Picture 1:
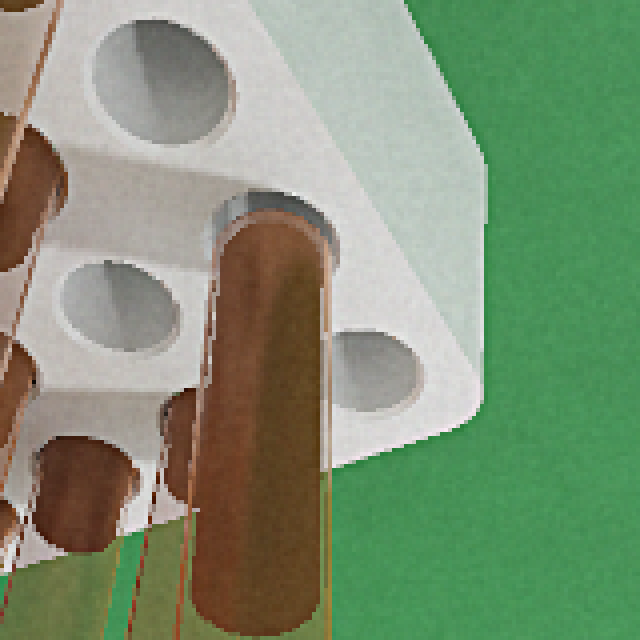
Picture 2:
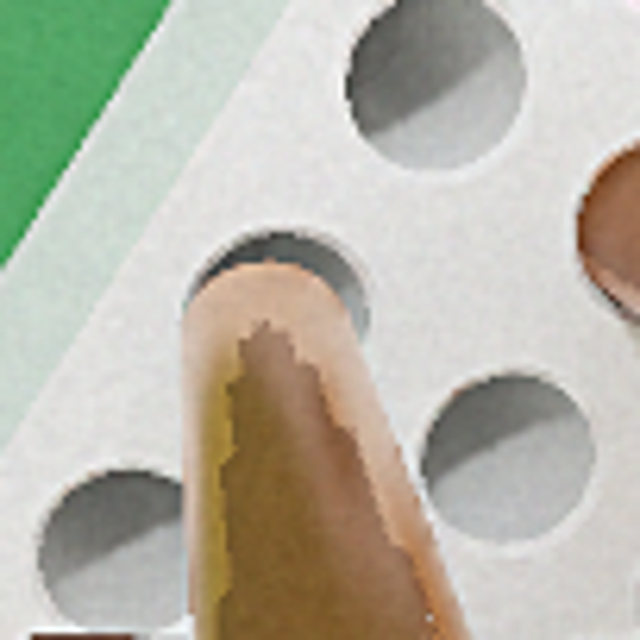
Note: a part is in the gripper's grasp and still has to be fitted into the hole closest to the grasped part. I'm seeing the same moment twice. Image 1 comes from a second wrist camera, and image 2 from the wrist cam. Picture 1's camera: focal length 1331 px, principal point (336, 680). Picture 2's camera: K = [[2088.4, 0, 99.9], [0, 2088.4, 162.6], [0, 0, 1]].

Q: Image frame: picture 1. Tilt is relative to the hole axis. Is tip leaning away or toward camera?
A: away
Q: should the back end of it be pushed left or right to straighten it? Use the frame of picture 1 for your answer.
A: left
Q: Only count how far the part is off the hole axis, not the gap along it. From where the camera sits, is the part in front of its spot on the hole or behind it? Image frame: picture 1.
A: in front
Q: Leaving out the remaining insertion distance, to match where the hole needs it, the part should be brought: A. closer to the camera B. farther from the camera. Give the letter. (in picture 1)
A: B
